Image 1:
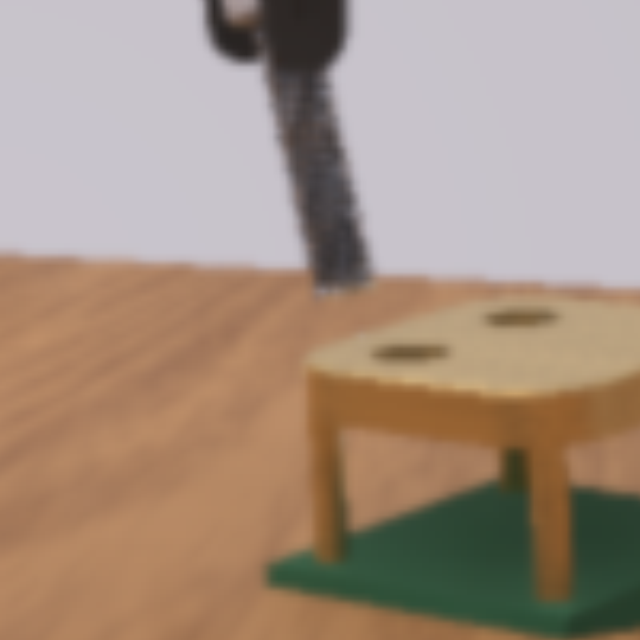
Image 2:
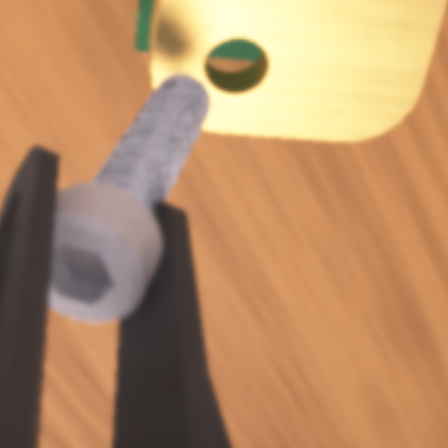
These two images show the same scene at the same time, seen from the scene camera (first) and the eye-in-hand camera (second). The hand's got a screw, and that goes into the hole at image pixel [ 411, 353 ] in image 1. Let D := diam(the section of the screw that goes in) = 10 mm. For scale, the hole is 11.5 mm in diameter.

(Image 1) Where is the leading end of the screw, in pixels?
(346, 294)
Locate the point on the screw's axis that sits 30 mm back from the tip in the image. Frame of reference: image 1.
(300, 91)
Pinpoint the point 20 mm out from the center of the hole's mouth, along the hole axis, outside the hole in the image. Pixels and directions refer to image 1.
(404, 214)
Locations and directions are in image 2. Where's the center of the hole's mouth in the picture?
(236, 66)
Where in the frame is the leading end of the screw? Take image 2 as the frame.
(183, 99)
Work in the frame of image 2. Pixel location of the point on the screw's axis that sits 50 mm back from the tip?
(80, 272)
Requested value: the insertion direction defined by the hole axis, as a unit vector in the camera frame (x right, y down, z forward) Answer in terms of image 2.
[0.02, -0.52, 0.85]
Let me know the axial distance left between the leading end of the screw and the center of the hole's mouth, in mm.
8.2 mm
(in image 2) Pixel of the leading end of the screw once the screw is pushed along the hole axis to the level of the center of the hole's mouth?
(181, 74)
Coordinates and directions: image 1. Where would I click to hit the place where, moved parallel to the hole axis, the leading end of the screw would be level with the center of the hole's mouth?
(349, 350)
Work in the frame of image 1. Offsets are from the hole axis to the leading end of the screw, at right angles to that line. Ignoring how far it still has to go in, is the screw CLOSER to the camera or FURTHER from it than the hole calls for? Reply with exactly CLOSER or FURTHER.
FURTHER
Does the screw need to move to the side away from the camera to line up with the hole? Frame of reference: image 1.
No
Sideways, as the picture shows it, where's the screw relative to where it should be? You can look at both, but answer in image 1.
Too far left
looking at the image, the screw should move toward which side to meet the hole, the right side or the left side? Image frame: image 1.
the right side
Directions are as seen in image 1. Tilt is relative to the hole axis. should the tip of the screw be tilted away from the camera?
yes
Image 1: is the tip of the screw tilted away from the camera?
no
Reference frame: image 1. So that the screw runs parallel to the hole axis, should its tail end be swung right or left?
right
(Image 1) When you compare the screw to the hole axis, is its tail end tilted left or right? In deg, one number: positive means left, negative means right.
9.9
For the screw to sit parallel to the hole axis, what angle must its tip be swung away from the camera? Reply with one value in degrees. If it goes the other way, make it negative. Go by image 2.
-10.4
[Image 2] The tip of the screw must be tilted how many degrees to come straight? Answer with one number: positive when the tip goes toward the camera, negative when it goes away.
+10.4°
